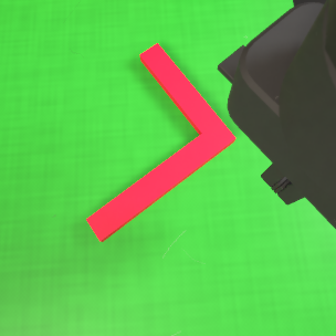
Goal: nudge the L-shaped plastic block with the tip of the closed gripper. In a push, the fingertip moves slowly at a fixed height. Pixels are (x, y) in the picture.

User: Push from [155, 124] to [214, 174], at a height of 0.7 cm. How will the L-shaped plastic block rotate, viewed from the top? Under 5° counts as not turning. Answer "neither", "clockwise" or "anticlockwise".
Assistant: neither
